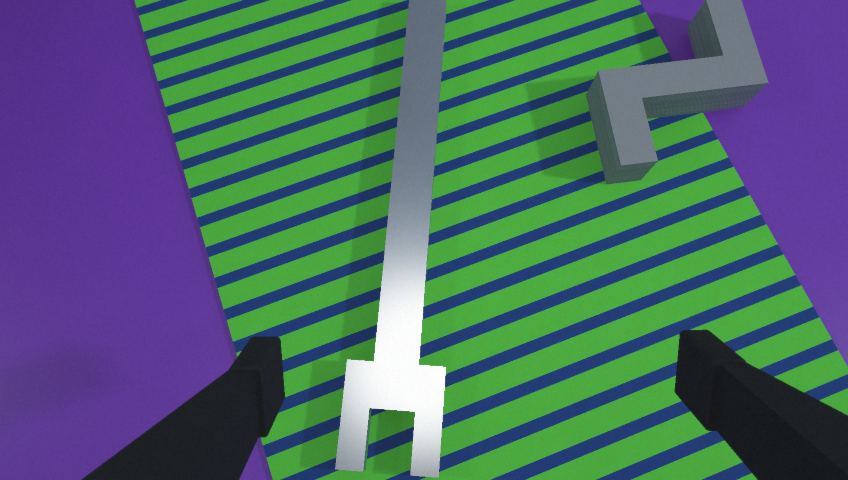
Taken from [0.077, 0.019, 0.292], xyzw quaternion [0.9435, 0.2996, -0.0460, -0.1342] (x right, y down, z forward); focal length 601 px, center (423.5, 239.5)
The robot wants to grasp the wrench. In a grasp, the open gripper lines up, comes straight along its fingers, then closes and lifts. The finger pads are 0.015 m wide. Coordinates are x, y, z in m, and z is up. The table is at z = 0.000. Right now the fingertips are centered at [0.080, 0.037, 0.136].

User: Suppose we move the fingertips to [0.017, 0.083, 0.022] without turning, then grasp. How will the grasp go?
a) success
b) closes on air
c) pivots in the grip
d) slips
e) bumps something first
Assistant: b

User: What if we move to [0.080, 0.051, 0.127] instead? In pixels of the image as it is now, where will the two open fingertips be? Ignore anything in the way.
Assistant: [323, 327] and [688, 321]

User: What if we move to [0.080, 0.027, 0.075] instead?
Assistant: [305, 405] and [592, 400]

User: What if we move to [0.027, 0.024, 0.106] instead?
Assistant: [148, 310] and [467, 305]

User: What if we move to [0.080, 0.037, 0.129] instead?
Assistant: [289, 370] and [665, 364]
